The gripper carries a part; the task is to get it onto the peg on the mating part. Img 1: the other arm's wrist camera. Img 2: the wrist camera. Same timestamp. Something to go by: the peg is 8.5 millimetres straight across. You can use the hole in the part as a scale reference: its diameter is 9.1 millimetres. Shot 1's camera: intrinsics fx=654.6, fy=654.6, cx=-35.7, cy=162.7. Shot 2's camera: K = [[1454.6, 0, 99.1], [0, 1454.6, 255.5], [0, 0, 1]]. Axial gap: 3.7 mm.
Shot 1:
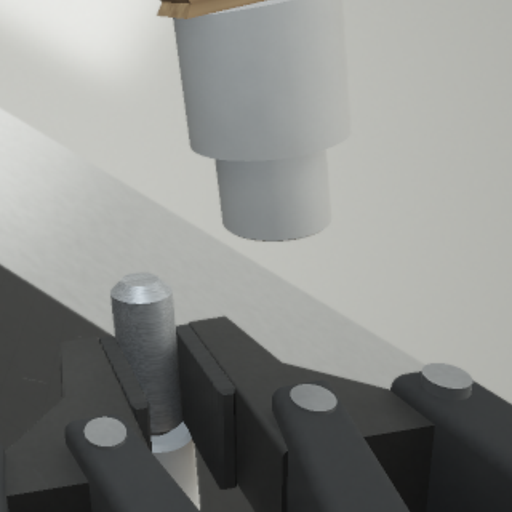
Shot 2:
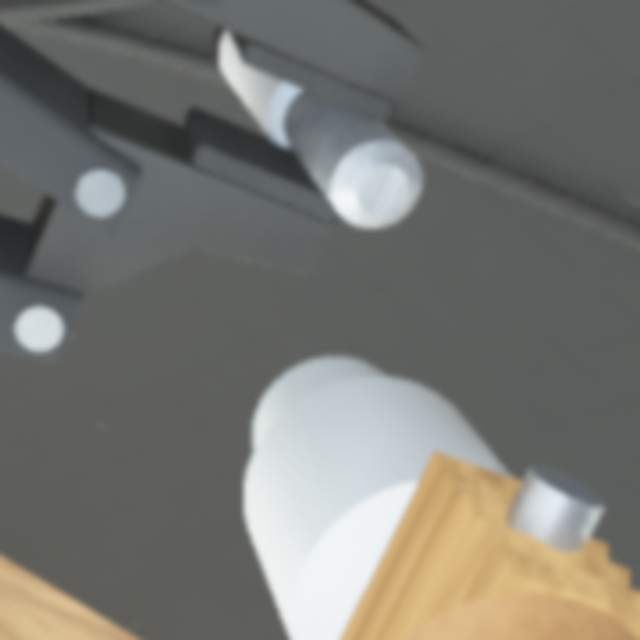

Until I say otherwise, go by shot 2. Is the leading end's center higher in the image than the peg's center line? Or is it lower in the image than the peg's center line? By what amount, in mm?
lower, 22 mm
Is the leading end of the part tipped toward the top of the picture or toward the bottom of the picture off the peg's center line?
down
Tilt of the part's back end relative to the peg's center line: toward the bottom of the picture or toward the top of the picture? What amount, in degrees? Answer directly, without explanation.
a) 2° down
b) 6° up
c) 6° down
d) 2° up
b
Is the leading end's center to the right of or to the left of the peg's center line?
left
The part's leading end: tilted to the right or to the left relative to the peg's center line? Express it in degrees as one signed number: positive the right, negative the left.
2
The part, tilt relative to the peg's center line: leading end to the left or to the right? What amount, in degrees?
right, 2°
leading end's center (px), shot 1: (275, 221)
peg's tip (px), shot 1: (139, 279)
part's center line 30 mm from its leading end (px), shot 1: (254, 16)
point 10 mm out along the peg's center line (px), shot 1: (132, 210)
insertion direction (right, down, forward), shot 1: [0.14, 0.97, 0.19]
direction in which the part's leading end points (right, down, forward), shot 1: [0.22, 0.94, 0.26]
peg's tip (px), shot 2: (382, 191)
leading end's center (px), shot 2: (328, 427)
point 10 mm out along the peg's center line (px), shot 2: (417, 232)
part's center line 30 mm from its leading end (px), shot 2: (422, 591)
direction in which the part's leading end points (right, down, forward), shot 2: [-0.08, -0.29, 0.95]
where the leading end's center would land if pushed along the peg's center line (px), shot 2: (319, 408)
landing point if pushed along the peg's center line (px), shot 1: (276, 244)
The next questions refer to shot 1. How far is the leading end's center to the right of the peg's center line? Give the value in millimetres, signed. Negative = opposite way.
19
